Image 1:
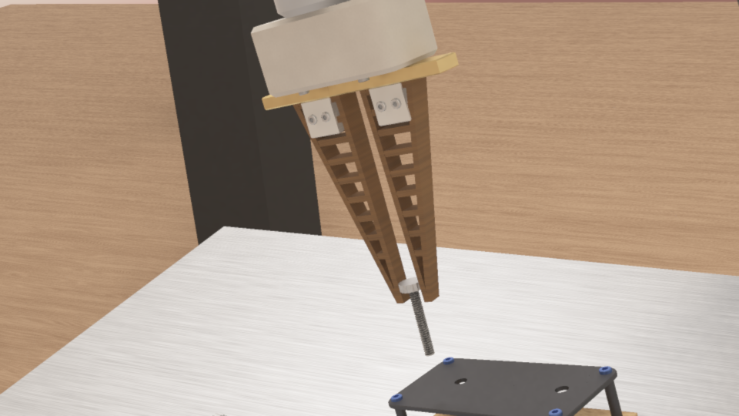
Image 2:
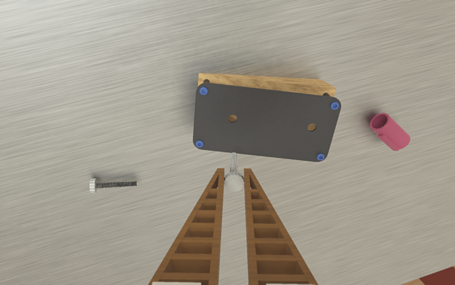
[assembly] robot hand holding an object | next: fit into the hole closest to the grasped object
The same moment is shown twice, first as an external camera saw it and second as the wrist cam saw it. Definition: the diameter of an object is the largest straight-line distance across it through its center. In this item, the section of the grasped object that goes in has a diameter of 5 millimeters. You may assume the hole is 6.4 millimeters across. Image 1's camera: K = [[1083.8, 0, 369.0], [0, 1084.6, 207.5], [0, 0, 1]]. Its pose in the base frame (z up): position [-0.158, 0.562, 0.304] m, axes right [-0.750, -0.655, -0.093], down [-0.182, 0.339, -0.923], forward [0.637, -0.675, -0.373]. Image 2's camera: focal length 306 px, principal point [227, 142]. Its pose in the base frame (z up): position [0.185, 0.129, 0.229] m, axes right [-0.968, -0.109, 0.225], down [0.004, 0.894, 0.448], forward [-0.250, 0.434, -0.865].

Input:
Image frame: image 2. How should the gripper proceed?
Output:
Move the object 0.0011 m left and 0.0179 m to the near side. Then push it straight in.
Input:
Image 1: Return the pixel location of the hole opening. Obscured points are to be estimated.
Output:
[460, 381]
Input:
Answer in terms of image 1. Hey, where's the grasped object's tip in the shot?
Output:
[430, 354]
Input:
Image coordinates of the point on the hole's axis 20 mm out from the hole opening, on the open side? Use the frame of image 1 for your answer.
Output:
[449, 343]
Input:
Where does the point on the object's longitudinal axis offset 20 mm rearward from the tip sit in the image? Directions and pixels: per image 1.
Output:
[419, 314]
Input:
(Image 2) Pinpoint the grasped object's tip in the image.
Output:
[233, 155]
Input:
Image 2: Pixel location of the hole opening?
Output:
[232, 118]
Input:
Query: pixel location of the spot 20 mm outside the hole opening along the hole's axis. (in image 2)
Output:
[232, 129]
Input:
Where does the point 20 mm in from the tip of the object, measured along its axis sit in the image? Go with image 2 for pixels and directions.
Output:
[233, 169]
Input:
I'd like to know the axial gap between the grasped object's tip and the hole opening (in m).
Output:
0.0227
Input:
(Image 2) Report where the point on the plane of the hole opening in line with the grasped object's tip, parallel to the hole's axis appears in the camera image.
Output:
[233, 141]
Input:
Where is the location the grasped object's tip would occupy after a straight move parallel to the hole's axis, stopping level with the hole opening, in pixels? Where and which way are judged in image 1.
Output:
[442, 398]
